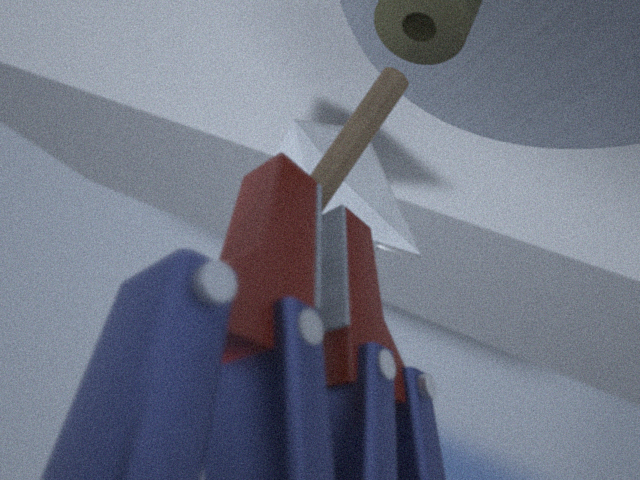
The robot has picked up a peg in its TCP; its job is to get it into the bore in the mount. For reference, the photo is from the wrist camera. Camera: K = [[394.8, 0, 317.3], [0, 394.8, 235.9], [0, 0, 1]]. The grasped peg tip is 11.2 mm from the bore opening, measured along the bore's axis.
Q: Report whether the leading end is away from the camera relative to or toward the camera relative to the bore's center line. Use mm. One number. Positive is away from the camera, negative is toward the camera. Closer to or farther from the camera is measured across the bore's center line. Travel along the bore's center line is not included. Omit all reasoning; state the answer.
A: 2.8
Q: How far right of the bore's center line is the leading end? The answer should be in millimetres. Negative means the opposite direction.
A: -0.1
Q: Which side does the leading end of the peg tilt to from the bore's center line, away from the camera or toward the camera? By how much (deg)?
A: toward, 9°
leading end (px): (395,78)
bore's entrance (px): (418,28)
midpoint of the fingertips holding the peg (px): (312,205)
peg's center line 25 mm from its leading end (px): (329,174)
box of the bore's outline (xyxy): [401, 13, 436, 42]
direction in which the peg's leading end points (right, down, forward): [0.56, -0.82, 0.09]
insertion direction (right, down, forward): [0.40, -0.88, 0.24]
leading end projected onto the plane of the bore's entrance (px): (413,38)
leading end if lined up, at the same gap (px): (399,70)
